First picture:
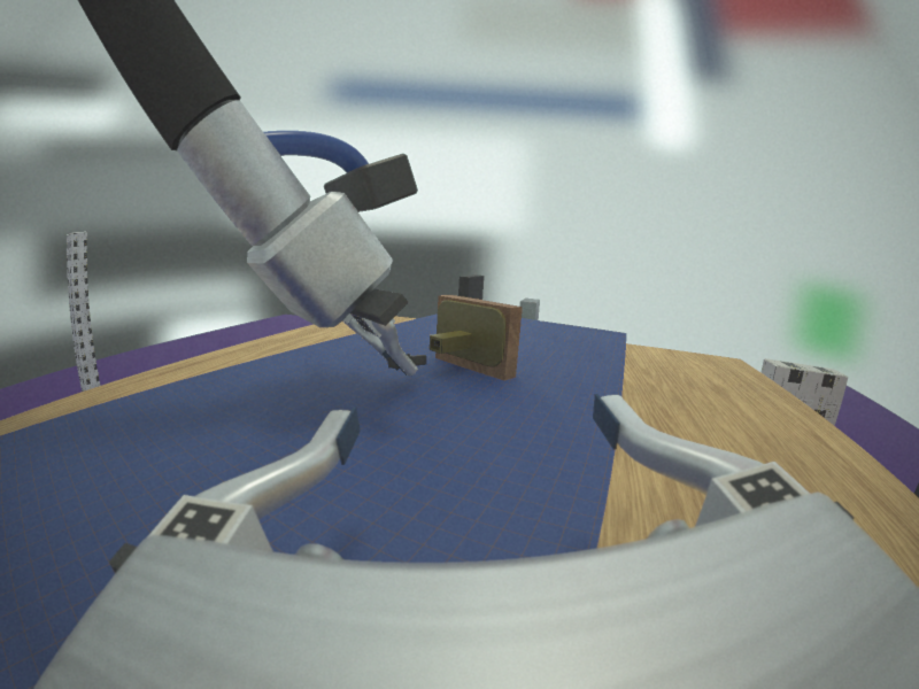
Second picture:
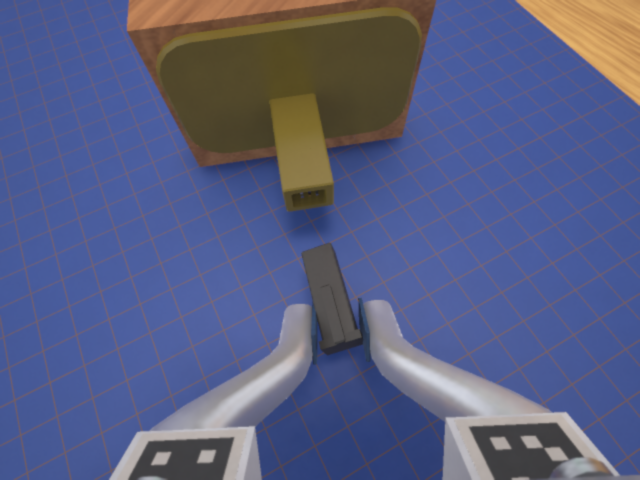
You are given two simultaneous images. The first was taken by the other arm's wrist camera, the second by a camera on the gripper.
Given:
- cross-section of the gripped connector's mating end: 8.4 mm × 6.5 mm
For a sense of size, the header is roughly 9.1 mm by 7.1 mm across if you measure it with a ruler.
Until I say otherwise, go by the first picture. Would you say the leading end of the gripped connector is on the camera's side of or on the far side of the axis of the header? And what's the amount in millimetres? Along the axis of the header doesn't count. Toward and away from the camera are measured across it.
far side, 3 mm
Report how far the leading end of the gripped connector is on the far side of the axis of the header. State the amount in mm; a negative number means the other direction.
3
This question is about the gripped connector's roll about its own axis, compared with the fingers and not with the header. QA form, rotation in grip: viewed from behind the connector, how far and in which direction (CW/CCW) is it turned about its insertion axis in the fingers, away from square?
12° CCW
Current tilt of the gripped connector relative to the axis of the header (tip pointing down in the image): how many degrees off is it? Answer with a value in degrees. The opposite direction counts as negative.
4
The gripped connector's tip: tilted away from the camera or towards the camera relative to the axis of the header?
away
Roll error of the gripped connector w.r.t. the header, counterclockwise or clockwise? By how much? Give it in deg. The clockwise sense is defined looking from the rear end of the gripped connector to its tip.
counterclockwise, 12°
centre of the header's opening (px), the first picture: (435,344)
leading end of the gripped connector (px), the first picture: (422,359)
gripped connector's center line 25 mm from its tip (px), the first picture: (394,362)
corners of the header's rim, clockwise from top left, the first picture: (431,338), (439,340), (439,350), (430,348)
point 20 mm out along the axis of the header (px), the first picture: (412,348)
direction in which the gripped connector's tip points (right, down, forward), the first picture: [0.63, -0.04, 0.77]
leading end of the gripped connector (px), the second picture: (318,251)
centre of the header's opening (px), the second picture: (309,198)
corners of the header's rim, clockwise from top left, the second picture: (290,194), (326,188), (326,202), (293,208)
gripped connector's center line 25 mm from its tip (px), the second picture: (342,340)
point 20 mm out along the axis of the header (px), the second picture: (321,269)
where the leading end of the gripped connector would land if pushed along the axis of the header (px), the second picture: (311,215)
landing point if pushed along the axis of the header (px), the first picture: (434,357)
